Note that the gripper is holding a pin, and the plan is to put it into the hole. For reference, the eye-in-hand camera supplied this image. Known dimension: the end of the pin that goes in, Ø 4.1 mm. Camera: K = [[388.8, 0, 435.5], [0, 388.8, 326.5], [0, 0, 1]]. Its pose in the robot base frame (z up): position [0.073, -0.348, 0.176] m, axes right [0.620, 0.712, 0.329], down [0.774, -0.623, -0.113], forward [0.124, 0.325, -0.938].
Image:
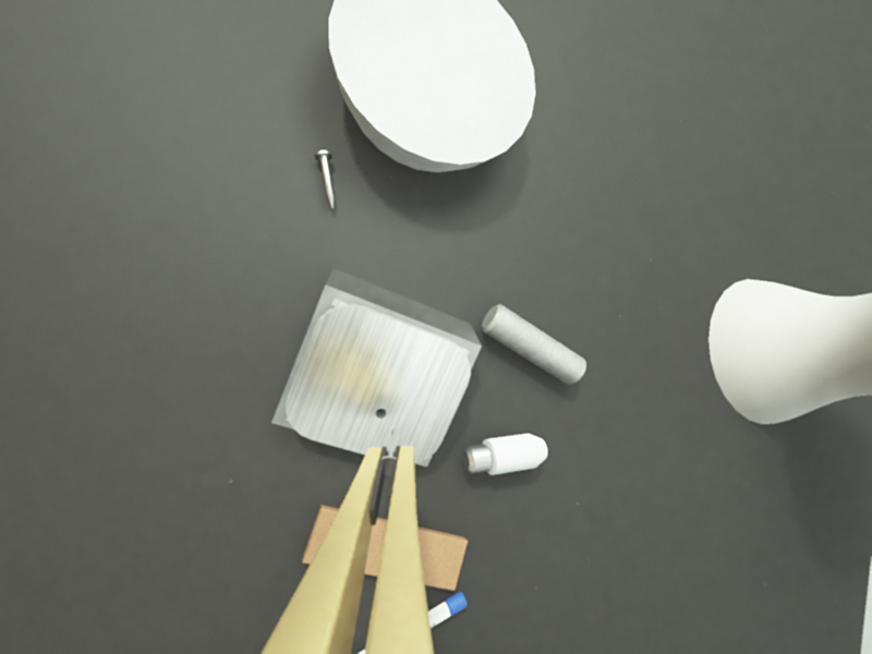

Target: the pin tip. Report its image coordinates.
(396, 425)

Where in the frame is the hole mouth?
(381, 413)

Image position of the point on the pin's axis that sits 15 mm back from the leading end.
(393, 444)

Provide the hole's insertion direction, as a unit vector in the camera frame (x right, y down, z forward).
[-0.20, -0.22, 0.95]

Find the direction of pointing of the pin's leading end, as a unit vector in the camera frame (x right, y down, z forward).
[0.00, -0.33, 0.94]

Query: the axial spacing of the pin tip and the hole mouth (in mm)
7.6 mm

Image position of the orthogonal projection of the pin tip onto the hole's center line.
(382, 420)

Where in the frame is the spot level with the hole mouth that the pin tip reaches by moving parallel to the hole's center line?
(394, 418)

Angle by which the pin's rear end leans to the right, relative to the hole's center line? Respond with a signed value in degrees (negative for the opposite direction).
-13

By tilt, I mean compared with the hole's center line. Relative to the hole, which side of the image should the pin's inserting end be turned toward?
Left

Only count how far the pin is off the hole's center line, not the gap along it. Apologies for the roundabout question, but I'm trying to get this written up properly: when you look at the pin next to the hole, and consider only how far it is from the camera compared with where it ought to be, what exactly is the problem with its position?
It's too far from the camera

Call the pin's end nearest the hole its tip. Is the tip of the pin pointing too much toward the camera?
Yes

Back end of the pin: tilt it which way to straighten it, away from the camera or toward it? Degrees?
Toward the camera, 5°

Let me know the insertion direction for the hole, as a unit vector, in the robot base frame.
[-0.18, 0.30, -0.94]

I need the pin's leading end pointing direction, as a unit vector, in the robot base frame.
[-0.14, 0.51, -0.85]

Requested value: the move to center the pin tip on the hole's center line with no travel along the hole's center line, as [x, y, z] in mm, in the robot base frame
[-6.5, -3.6, 0.1]

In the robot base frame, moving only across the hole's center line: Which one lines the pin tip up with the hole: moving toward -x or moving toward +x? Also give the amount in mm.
-x, 6.5 mm
